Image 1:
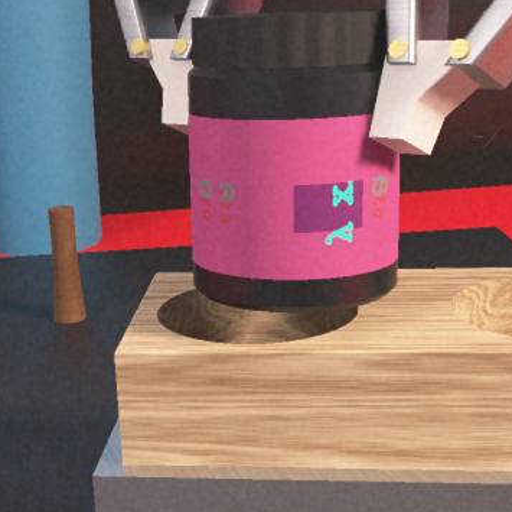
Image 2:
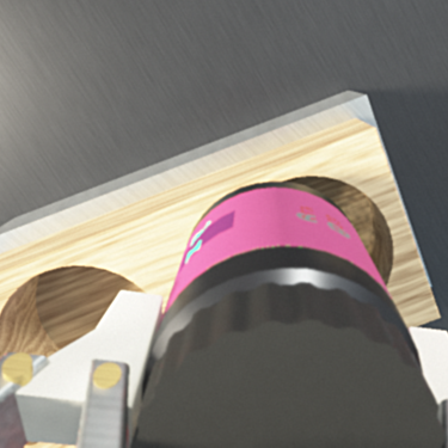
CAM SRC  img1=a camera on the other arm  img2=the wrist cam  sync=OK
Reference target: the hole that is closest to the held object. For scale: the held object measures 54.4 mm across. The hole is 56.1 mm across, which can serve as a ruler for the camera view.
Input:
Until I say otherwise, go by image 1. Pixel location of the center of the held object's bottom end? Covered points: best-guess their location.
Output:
(294, 287)
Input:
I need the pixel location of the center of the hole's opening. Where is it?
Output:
(256, 309)
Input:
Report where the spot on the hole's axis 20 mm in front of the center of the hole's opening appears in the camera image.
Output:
(254, 240)
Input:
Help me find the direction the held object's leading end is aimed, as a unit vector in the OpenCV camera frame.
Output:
[0.04, 0.97, 0.25]
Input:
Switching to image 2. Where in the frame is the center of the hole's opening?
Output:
(310, 258)
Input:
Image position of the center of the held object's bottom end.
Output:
(273, 263)
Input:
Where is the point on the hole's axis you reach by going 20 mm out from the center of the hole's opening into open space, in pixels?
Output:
(317, 285)
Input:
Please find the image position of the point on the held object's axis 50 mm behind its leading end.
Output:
(282, 371)
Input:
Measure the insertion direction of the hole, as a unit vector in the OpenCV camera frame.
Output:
[-0.06, -0.18, 0.98]
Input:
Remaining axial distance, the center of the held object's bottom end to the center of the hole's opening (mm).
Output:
8.4 mm
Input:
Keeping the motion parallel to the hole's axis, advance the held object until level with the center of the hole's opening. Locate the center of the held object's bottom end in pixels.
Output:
(272, 252)
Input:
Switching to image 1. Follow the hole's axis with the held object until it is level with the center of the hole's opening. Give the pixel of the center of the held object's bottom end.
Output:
(295, 316)
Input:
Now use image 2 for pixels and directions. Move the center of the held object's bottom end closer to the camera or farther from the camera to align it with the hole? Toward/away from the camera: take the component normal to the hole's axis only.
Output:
Farther
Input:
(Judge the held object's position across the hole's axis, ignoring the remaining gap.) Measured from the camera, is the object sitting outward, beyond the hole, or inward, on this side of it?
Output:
Inward
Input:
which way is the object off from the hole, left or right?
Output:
left
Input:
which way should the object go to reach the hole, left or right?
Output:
right
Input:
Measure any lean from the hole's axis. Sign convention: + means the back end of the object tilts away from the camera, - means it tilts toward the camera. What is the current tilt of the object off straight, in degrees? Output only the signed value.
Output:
+3
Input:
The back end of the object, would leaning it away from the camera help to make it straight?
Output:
No
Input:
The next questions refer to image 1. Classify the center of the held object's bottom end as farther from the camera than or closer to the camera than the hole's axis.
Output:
Closer
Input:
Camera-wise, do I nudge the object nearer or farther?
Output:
farther
